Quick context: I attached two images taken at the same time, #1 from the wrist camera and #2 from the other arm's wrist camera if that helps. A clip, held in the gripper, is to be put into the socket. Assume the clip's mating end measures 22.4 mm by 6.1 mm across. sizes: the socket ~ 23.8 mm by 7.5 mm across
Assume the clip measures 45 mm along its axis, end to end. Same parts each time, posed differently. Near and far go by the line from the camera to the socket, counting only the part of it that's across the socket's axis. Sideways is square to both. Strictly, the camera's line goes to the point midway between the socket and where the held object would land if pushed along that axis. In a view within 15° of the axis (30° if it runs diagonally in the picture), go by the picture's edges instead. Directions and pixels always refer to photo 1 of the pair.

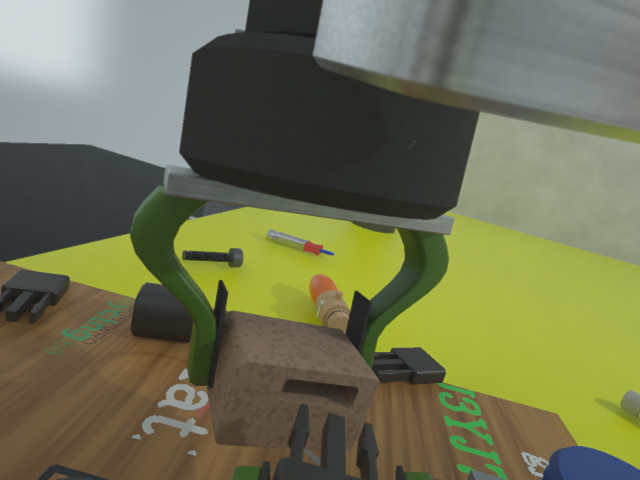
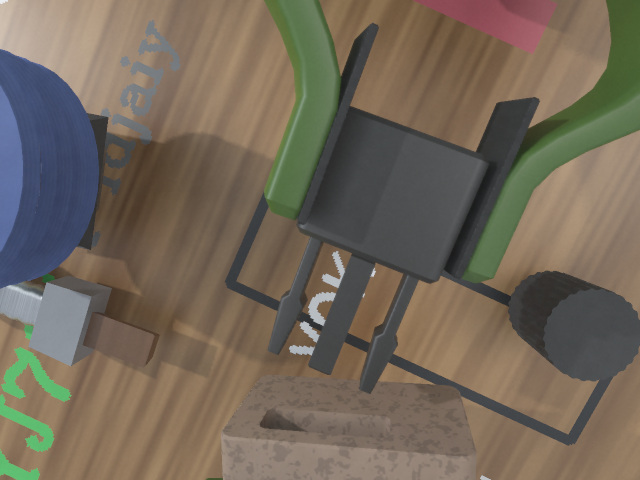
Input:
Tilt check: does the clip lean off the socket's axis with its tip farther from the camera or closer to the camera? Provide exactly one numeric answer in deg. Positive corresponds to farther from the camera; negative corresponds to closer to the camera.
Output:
14
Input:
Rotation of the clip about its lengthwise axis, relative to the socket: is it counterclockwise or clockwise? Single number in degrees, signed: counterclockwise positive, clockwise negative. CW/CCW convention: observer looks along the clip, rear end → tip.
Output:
2
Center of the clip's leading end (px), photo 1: x=333, y=423
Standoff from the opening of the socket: 10.2 mm

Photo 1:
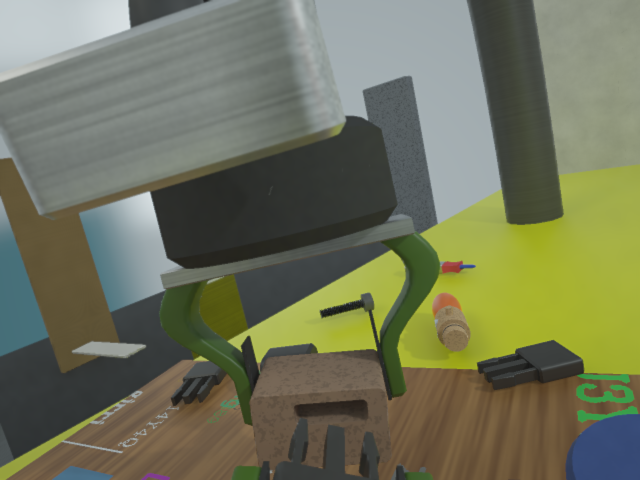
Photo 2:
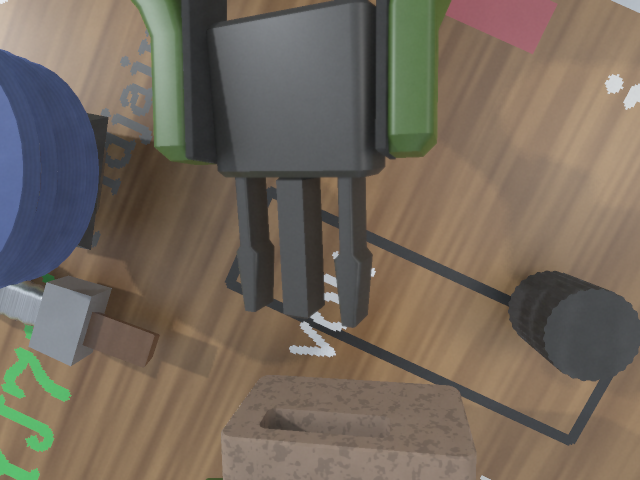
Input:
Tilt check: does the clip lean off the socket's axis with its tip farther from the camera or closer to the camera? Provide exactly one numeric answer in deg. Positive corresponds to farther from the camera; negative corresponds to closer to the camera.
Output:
5
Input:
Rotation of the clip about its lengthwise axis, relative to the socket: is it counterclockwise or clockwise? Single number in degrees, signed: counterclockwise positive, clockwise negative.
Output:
-16
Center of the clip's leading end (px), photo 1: x=334, y=435
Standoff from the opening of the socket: 22.7 mm
